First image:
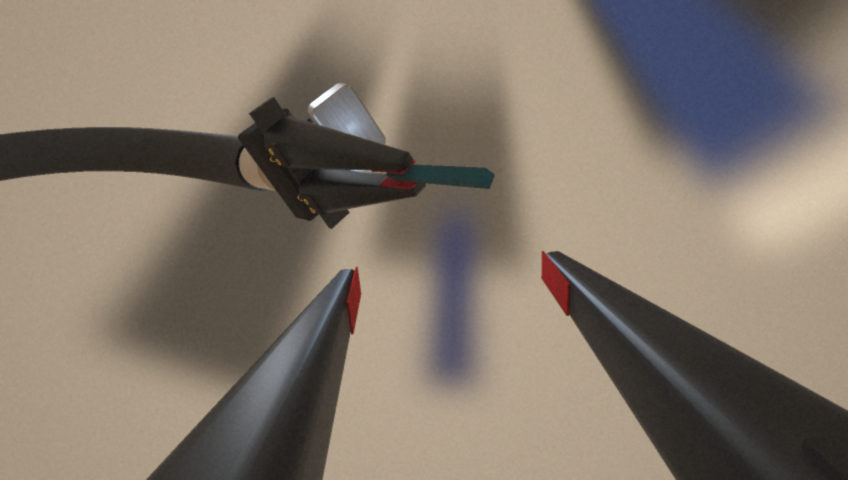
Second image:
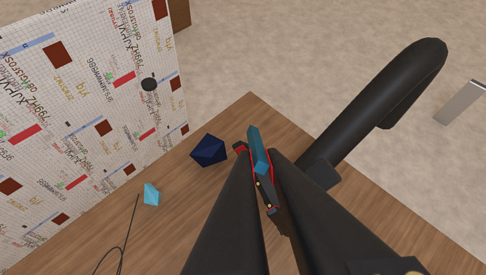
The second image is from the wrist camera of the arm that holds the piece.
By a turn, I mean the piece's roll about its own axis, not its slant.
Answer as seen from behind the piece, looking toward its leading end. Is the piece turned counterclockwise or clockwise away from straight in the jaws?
Clockwise
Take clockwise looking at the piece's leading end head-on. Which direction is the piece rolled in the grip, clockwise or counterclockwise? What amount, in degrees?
Counterclockwise, 29 degrees
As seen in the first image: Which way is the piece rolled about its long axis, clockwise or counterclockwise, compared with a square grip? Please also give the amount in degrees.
Counterclockwise, 29 degrees
